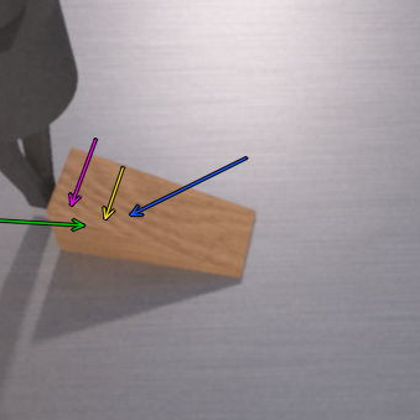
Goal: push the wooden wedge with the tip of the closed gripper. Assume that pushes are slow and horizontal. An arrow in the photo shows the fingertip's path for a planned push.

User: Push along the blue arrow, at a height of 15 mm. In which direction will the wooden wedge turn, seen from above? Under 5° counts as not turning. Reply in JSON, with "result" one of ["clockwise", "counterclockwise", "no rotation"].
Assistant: {"result": "clockwise"}
